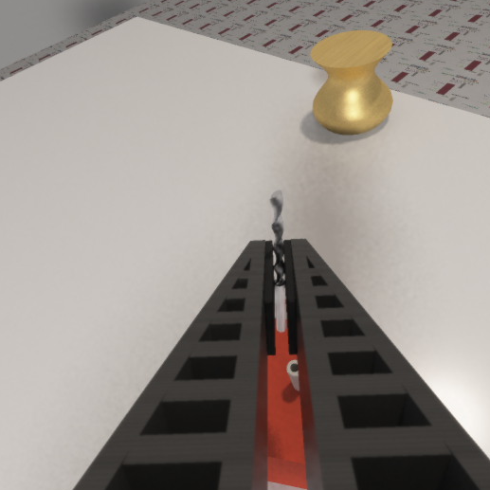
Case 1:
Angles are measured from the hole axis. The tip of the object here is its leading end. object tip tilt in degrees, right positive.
-9
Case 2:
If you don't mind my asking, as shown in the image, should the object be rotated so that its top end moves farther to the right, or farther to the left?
Its top end should move 9° farther to the left.
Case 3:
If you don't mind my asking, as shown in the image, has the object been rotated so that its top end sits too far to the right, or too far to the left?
Its top end sits 9° too far to the right.
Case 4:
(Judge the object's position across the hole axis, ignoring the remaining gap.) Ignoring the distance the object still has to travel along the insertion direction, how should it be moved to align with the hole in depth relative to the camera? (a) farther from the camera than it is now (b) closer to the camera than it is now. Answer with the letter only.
a
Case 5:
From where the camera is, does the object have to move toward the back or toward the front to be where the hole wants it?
back
